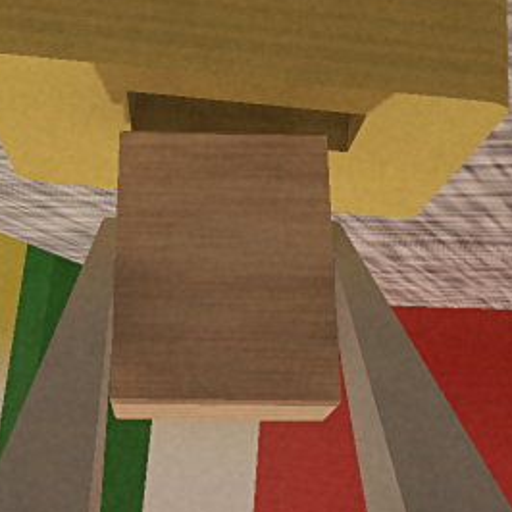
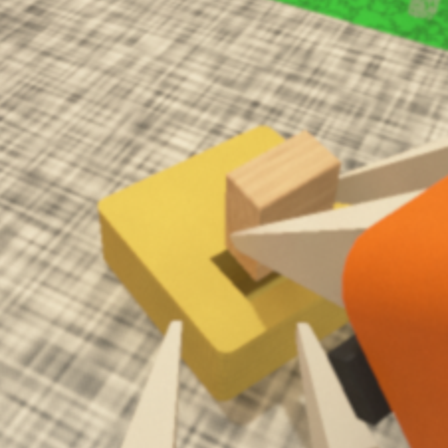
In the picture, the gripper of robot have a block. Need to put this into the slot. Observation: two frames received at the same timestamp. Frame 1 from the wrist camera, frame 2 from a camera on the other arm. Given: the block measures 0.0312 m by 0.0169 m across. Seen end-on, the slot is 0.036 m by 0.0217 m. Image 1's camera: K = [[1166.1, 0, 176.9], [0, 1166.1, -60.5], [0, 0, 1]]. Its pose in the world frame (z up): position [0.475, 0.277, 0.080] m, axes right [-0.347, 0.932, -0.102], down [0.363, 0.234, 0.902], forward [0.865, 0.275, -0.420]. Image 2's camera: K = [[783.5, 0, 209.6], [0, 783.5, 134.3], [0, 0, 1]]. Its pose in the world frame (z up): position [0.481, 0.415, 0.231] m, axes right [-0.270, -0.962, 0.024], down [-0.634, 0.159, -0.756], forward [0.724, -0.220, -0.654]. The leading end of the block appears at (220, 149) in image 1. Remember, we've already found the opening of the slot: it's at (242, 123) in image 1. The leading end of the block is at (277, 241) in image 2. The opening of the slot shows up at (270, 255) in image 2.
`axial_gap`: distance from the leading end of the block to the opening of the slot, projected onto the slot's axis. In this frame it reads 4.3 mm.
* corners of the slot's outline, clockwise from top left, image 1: (126, 90), (367, 114), (347, 152), (131, 130)
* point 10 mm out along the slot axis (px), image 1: (237, 185)
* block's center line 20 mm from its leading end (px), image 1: (221, 278)
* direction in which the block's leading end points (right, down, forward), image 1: [0.01, -0.87, 0.48]
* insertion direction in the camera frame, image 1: [0.10, -0.90, 0.42]
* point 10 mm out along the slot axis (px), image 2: (273, 235)
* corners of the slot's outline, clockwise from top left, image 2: (208, 258), (290, 214), (332, 252), (248, 301)
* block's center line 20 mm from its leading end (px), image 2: (280, 205)
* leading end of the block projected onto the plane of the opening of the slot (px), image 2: (276, 249)
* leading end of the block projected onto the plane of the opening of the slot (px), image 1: (223, 122)
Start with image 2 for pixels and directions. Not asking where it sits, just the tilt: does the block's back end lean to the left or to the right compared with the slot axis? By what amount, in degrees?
left, 1°
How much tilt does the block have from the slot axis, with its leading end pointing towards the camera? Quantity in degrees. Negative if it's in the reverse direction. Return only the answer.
-7
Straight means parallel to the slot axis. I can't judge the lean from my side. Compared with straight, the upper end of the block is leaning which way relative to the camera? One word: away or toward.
toward
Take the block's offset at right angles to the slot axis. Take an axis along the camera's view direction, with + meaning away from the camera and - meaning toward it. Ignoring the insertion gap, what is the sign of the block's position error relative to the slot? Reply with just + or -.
+
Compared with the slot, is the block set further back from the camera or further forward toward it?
Further back
